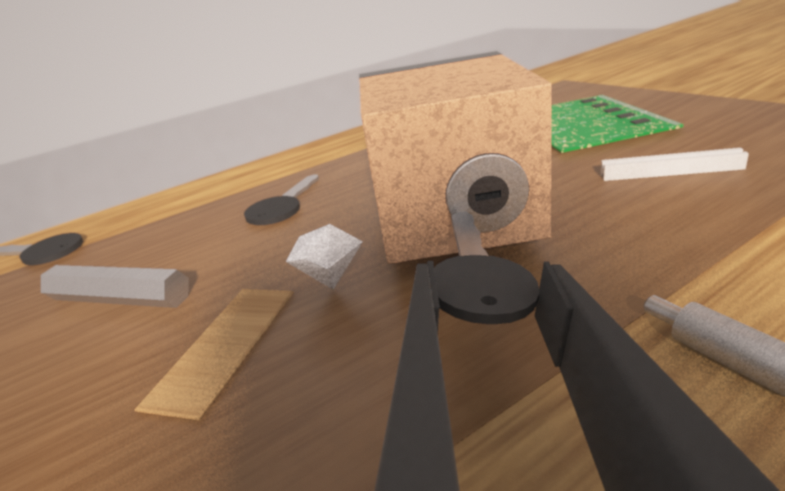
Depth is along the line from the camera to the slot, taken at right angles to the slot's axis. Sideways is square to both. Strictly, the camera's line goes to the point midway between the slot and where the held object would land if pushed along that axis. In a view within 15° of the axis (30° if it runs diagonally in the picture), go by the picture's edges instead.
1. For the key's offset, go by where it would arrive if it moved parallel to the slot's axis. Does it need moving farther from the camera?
No.
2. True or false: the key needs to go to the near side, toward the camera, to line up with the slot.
True
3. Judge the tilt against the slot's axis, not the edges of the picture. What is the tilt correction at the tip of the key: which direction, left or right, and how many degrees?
Left, 3°
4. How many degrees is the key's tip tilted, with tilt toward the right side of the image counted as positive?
3°
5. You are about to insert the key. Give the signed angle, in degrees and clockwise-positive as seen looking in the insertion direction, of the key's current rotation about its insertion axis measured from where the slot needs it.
+9°
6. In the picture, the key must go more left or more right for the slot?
More right
